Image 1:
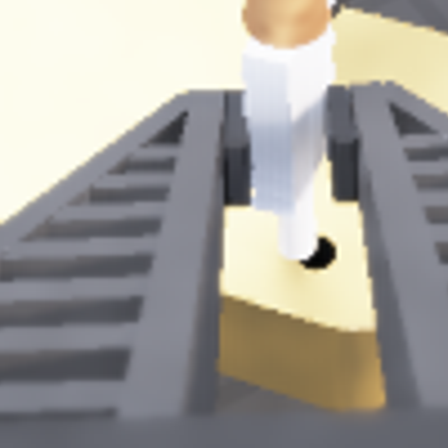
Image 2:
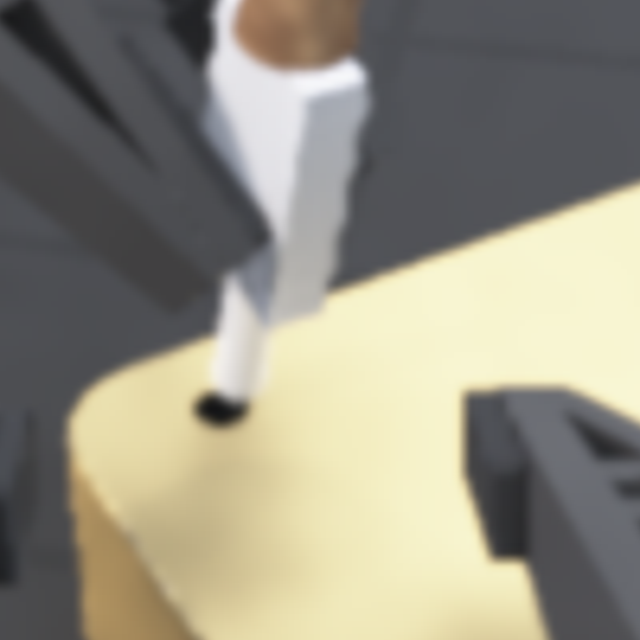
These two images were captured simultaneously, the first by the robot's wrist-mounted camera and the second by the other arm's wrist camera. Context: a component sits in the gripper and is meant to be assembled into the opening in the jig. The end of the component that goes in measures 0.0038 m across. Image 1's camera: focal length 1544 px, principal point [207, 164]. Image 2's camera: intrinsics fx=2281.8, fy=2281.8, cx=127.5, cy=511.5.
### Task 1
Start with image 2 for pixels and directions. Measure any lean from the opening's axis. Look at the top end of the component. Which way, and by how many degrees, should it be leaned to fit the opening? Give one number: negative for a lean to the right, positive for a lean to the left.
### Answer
+7.1°
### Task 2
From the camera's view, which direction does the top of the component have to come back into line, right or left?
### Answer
Left
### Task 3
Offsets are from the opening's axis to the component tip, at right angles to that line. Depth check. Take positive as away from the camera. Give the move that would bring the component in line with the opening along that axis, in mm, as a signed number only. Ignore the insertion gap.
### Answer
-1.4
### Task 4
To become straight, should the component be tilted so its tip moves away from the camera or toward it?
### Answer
It should be tilted so its tip moves toward the camera.
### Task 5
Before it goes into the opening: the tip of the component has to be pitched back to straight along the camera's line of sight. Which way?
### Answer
Toward the lens
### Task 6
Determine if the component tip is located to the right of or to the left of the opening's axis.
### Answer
right
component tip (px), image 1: [297, 246]
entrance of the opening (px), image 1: [316, 252]
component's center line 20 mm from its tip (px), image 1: [291, 112]
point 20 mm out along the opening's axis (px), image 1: [314, 146]
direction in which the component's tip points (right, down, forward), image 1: [0.07, 0.67, 0.74]
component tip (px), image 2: [239, 382]
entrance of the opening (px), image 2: [221, 408]
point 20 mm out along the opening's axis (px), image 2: [213, 185]
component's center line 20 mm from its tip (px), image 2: [271, 177]
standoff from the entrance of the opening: 1.2 mm
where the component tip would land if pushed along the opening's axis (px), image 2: [239, 394]
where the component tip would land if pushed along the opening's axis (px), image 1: [297, 252]
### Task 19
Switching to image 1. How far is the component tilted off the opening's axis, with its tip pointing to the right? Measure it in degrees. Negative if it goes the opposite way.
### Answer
0.3
